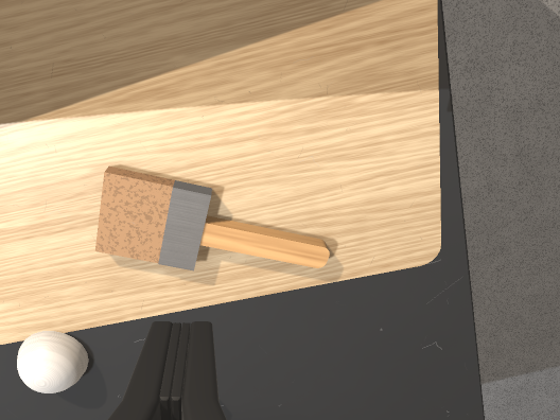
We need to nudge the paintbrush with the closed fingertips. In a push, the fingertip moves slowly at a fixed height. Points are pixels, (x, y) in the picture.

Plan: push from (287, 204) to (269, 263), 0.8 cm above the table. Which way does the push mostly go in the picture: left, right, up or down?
down

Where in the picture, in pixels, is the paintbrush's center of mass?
(191, 227)

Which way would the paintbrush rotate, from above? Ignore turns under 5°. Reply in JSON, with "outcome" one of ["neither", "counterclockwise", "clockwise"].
{"outcome": "clockwise"}
